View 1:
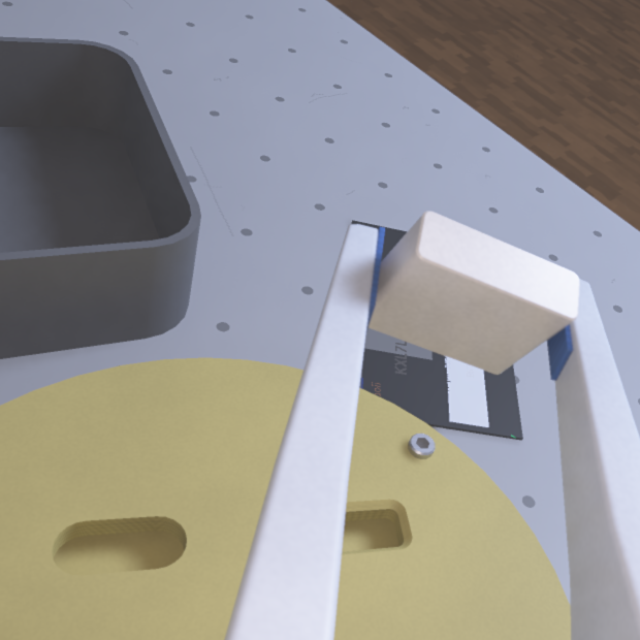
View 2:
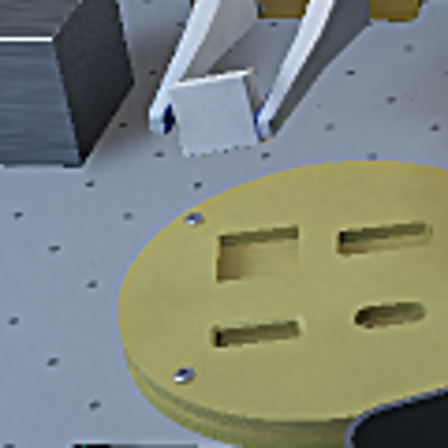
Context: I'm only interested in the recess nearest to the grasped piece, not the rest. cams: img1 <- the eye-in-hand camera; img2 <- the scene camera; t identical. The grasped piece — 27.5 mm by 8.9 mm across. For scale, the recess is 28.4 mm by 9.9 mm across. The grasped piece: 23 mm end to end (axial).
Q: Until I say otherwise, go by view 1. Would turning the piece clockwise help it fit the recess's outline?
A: No.
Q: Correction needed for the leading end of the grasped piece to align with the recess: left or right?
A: Left
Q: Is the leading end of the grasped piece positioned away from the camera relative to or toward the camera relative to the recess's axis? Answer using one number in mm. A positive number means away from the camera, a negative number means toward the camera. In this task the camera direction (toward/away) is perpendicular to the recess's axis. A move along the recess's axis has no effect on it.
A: -5.5
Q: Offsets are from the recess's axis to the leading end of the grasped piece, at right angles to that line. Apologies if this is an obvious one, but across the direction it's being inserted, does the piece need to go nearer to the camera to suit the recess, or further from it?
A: further
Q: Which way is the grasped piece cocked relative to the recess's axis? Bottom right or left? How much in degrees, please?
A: 15° left
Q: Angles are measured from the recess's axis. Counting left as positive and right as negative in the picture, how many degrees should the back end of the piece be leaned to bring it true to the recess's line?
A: 15°
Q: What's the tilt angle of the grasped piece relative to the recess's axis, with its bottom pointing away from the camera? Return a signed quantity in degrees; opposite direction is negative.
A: 15
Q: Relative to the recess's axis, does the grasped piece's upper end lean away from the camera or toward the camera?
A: Toward
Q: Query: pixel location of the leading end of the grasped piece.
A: (433, 328)
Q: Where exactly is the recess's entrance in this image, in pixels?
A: (342, 527)
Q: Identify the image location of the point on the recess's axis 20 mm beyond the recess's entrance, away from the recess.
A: (362, 474)
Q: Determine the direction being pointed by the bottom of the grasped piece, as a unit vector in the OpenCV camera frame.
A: [-0.47, 0.46, 0.75]
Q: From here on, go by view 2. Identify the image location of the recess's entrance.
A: (257, 330)
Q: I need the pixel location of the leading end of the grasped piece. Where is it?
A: (227, 147)
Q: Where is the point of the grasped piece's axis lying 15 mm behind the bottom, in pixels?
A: (216, 102)
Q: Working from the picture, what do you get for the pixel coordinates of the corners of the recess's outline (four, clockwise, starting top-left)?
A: (215, 327), (298, 316), (299, 334), (214, 344)
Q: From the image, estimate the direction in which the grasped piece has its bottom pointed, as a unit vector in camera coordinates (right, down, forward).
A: [0.21, 0.95, 0.23]
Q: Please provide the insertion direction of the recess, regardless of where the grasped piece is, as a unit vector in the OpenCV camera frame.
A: [0.05, 0.84, 0.54]
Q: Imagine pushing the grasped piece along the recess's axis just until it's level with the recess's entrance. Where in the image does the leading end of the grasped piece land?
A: (258, 320)
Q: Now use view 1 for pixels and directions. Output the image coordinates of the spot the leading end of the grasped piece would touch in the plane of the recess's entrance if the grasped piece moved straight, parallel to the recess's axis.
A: (345, 552)
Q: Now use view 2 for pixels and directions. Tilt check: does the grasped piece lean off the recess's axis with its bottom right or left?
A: Right
